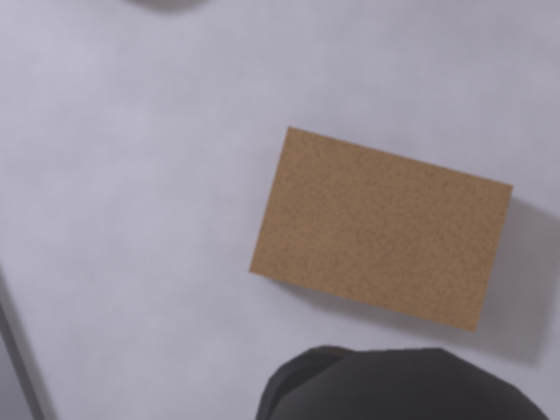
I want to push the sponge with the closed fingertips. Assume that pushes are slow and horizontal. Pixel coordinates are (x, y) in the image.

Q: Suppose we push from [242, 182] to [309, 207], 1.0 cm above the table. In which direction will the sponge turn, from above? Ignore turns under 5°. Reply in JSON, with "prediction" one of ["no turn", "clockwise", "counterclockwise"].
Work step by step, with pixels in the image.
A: In the image, it goes mostly right.
The center of mass is at [381, 231].
The push's line passes through the center of mass.
Pushing right, through the center of mass, slides it with almost no turn.
Answer: {"prediction": "no turn"}
